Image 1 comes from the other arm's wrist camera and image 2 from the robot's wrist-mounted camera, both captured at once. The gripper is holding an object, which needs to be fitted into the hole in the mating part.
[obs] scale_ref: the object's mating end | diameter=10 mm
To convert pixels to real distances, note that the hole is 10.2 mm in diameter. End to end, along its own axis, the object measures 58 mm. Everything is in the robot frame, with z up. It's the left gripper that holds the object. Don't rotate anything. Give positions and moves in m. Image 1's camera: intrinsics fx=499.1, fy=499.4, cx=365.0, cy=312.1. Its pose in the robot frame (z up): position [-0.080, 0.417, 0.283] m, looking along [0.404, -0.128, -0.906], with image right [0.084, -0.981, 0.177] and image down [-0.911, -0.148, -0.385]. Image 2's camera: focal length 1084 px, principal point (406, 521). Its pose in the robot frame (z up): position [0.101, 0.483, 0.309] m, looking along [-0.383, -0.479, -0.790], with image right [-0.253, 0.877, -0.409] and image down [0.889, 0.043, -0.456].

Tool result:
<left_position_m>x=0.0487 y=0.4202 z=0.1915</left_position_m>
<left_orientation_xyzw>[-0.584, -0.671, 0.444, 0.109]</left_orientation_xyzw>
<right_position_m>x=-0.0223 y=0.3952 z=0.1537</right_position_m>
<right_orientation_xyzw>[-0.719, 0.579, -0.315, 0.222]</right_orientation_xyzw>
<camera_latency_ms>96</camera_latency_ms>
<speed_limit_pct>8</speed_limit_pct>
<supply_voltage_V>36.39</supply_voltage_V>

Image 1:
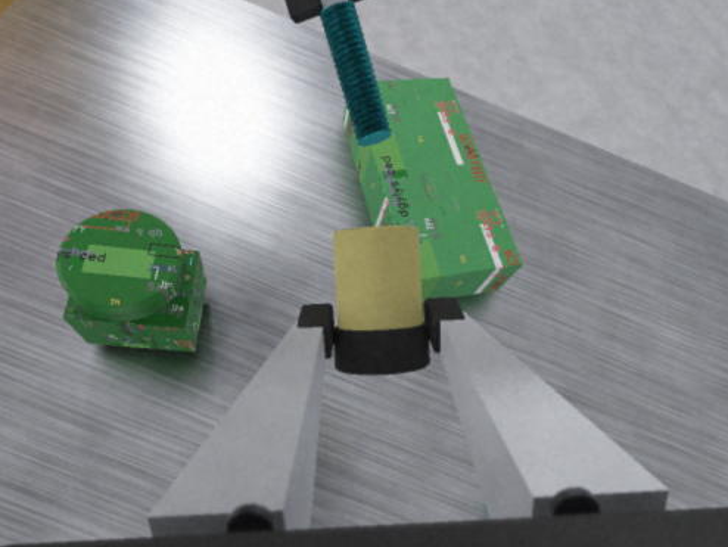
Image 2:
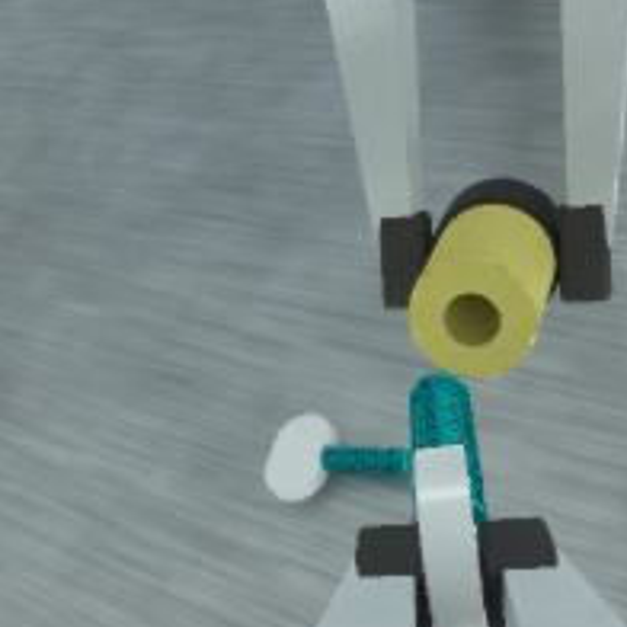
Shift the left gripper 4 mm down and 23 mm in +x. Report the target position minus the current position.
x=0.0230 y=0.0000 z=-0.0040

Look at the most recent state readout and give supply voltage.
36.39 V
